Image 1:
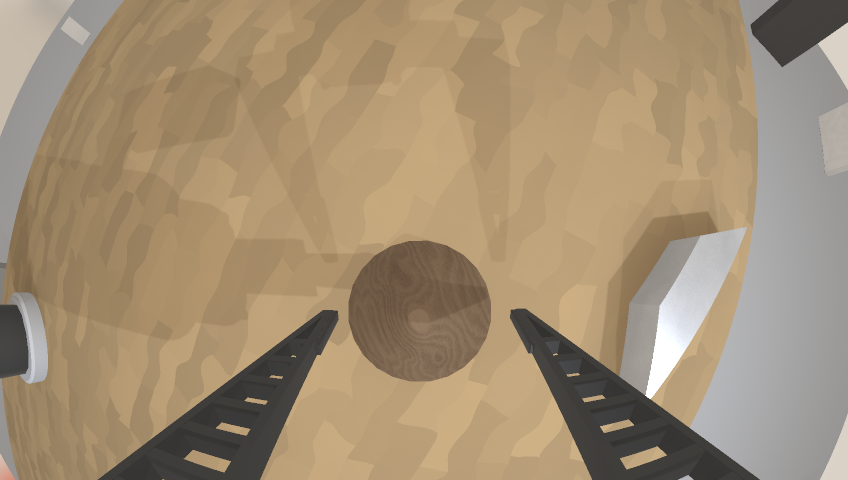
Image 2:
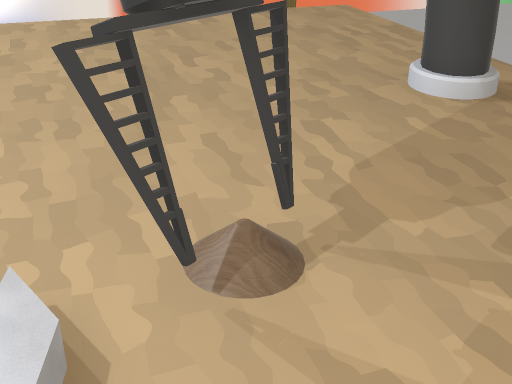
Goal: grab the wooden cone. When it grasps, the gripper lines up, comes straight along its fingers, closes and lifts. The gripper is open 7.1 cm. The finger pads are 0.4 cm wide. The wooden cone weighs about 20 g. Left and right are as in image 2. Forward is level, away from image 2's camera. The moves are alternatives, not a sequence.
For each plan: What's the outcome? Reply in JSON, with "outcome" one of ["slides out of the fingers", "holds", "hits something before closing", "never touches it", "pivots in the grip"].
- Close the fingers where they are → {"outcome": "slides out of the fingers"}
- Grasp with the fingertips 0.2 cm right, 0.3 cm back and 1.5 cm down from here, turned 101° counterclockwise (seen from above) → {"outcome": "slides out of the fingers"}
